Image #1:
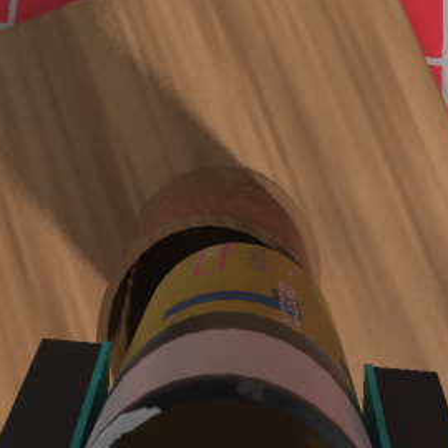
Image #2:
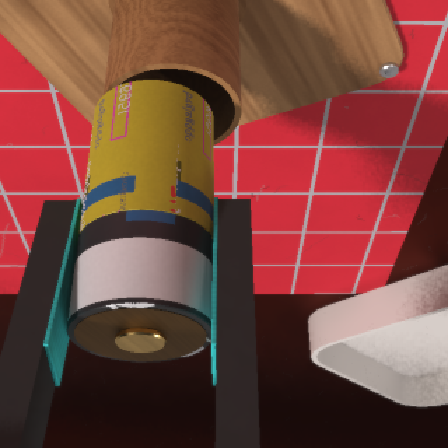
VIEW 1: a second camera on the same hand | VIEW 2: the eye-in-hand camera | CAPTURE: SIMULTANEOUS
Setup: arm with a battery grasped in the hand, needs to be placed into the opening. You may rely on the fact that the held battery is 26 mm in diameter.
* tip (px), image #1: (239, 350)
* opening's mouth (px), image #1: (210, 338)
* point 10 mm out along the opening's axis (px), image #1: (206, 364)
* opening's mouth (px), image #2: (172, 111)
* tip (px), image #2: (154, 118)
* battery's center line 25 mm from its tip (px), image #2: (148, 216)
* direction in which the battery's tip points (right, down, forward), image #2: [-0.01, -0.80, 0.60]
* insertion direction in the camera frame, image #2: [-0.01, -0.80, 0.60]
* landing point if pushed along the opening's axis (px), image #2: (154, 110)
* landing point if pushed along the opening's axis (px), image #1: (239, 344)

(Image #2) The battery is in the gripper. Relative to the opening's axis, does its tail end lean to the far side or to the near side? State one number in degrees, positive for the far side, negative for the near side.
0

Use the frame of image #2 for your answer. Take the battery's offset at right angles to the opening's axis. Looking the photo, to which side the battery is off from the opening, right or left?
Left

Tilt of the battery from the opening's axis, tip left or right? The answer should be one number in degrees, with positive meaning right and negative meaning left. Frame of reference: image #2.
0

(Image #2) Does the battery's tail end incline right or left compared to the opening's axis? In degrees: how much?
0°

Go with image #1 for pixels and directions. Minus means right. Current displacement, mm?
-3.8 mm

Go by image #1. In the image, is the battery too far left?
No
